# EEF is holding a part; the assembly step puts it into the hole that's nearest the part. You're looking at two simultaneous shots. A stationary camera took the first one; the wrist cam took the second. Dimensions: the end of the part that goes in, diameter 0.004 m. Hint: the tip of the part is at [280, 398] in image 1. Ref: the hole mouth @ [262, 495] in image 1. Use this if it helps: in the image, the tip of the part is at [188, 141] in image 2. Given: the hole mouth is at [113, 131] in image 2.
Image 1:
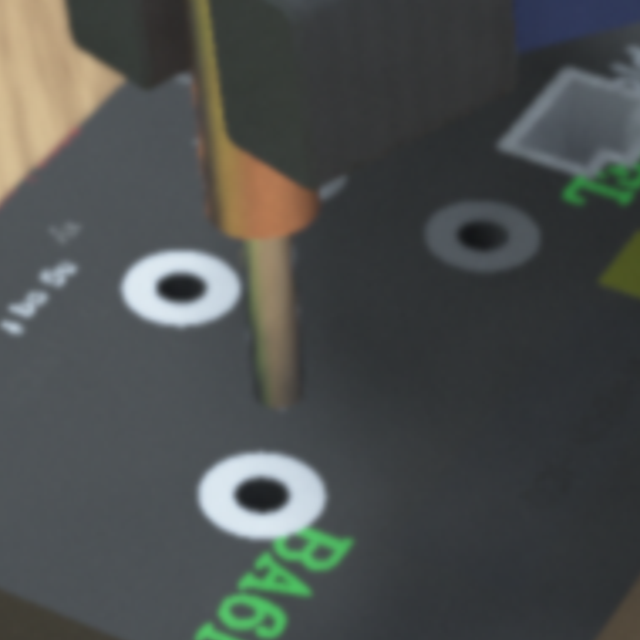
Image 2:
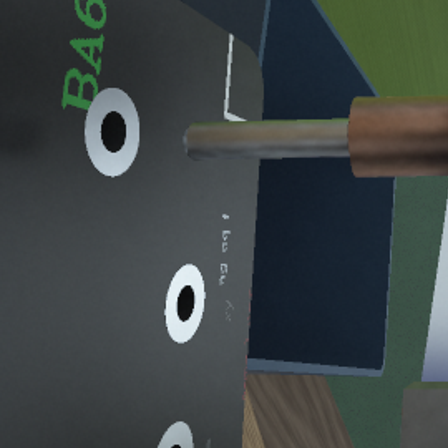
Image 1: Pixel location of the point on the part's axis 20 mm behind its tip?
[260, 182]
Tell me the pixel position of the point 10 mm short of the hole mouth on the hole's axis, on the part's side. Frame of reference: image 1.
[264, 397]
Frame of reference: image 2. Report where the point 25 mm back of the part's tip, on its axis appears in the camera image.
[422, 135]
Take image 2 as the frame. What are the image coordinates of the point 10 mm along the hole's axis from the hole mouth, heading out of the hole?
[199, 129]
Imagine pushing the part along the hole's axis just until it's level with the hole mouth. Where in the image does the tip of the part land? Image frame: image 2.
[108, 143]
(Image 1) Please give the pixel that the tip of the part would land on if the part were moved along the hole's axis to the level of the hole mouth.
[277, 488]
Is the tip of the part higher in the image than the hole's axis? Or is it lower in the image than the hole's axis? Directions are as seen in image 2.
lower
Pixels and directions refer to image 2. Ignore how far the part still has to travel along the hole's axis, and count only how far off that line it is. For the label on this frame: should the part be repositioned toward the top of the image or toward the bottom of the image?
Top
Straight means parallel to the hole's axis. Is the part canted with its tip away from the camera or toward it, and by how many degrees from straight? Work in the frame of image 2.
Tip toward the camera, 6°
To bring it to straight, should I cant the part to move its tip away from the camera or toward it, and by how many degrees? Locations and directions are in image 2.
Tip away from the camera, 6°
